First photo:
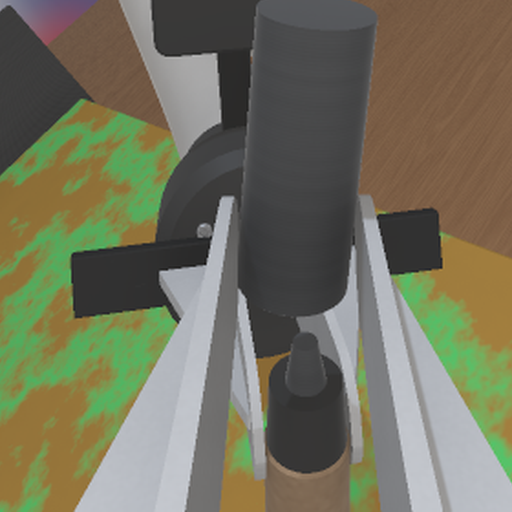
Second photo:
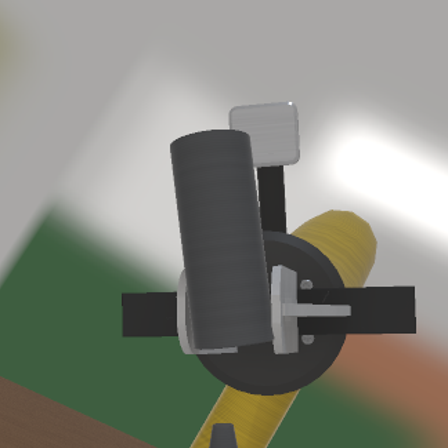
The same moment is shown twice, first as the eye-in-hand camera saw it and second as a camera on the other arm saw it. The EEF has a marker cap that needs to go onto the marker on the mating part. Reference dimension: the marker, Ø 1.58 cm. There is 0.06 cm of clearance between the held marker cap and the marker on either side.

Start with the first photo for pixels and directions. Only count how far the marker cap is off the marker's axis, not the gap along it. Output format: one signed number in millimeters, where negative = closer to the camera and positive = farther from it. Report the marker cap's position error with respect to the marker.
-5.6

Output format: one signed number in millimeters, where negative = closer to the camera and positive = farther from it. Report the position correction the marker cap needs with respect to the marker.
5.6

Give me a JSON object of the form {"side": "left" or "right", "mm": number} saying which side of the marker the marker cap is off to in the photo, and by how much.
{"side": "left", "mm": 2.3}

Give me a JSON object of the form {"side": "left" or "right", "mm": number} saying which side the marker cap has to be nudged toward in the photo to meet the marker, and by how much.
{"side": "right", "mm": 2.3}

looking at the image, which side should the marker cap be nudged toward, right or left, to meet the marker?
right

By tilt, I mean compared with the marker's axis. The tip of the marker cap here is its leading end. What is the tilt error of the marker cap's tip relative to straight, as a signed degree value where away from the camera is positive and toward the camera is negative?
-2°

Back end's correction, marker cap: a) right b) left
b

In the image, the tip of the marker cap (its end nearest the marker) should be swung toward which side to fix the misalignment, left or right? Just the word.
right

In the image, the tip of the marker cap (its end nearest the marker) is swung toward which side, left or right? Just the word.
left
